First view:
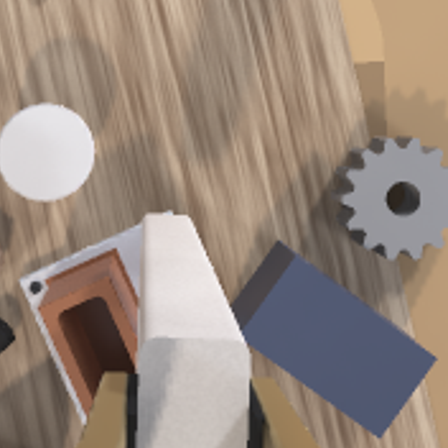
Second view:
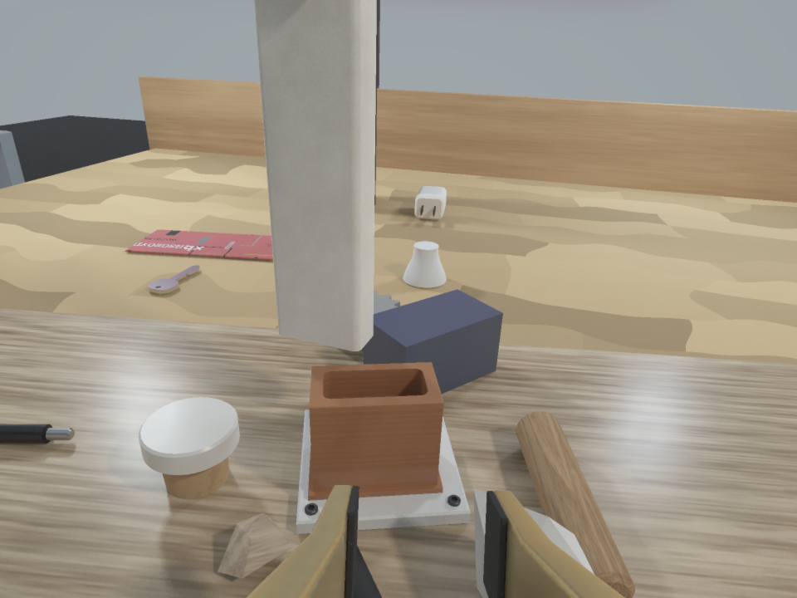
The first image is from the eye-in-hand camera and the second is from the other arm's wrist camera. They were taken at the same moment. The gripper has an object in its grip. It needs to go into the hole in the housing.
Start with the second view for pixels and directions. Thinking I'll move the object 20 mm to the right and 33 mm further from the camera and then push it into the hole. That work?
Not yet. That move goes the wrong way. Roll the object 26 degrees anticlockwise, as seen from its tail end. Shift the object 20 mm to the right and 33 mm nearer to the camera. Then guide it straight in.
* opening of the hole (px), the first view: (101, 354)
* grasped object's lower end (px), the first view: (164, 269)
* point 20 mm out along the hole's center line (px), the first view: (97, 374)
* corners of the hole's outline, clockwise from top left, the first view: (54, 314), (102, 293), (147, 395), (100, 416)
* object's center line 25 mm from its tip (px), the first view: (167, 286)
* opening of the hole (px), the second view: (374, 382)
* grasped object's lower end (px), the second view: (325, 333)
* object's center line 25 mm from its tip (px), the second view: (324, 281)
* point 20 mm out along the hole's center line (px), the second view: (375, 338)
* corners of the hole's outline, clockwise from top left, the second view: (323, 371), (422, 368), (429, 395), (322, 399)
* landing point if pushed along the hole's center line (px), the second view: (326, 341)
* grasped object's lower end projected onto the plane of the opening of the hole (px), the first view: (164, 267)
